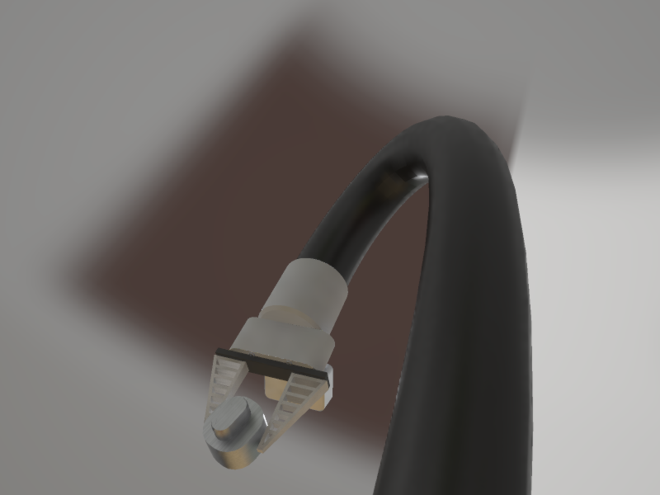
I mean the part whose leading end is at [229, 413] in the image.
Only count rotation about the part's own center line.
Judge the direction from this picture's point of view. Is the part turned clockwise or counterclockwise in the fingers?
clockwise
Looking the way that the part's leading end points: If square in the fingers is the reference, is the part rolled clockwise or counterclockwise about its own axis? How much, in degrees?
counterclockwise, 17 degrees
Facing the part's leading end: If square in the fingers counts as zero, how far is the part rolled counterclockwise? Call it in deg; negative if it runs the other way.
-17
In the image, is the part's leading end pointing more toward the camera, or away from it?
toward
